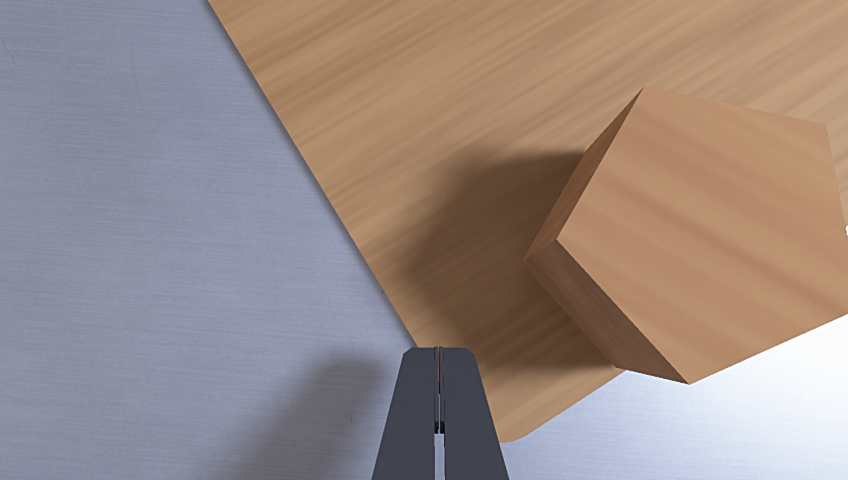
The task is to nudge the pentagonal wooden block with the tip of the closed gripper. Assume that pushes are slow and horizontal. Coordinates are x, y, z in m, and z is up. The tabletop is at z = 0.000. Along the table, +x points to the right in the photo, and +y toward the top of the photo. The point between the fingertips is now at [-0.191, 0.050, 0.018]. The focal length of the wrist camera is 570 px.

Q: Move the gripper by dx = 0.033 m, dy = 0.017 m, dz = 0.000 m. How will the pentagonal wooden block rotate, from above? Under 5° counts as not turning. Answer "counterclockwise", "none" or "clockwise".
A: none

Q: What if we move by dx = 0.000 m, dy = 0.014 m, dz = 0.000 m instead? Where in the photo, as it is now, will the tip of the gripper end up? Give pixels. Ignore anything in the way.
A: [438, 281]
